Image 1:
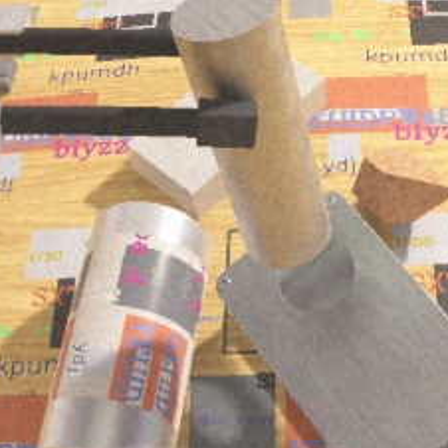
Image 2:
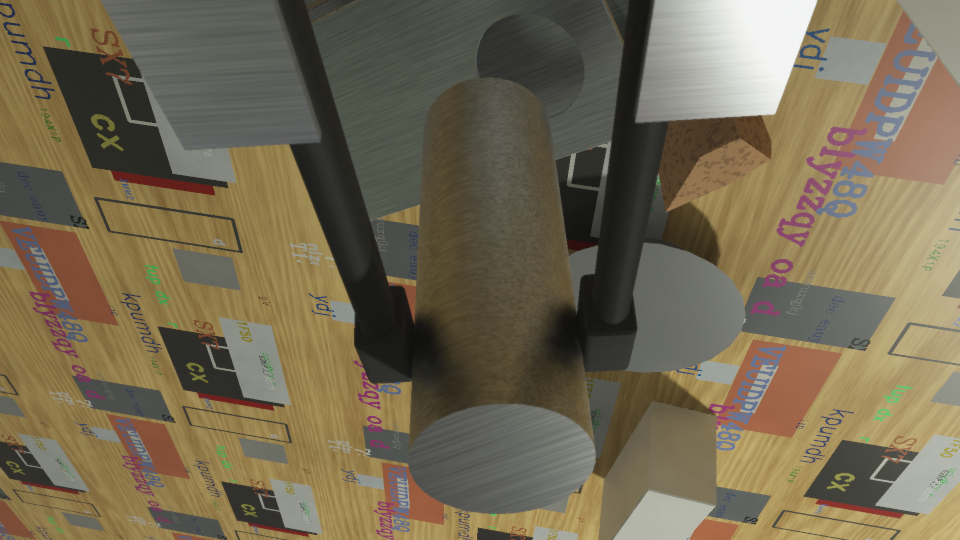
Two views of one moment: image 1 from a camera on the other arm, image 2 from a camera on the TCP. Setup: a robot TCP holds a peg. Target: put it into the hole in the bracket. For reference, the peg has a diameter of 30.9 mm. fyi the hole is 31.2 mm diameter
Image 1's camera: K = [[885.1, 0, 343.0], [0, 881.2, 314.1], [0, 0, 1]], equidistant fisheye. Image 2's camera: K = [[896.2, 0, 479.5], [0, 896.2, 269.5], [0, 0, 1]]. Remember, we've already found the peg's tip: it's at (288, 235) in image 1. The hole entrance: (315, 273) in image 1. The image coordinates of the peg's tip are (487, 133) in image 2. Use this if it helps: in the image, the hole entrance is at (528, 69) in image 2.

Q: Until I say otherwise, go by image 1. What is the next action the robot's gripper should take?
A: Swing the peg's back end 4 degrees left and 19 degrees down in the image, pivoting on its tip. Then slide it straight in.
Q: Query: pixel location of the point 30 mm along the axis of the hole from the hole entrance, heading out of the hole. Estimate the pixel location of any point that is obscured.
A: (294, 244)
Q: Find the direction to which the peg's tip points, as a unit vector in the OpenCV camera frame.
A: [0.15, 0.60, 0.78]
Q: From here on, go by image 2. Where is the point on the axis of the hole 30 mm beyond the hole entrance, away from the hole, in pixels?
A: (497, 117)
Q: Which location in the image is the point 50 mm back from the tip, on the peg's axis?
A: (493, 275)
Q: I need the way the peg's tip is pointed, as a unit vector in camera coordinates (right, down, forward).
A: [-0.02, -0.68, 0.73]
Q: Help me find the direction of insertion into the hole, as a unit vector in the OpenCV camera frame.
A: [0.30, -0.57, 0.76]
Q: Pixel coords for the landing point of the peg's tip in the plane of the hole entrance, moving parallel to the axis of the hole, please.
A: (528, 69)
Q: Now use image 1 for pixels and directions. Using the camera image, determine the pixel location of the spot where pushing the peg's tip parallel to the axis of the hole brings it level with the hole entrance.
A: (315, 273)
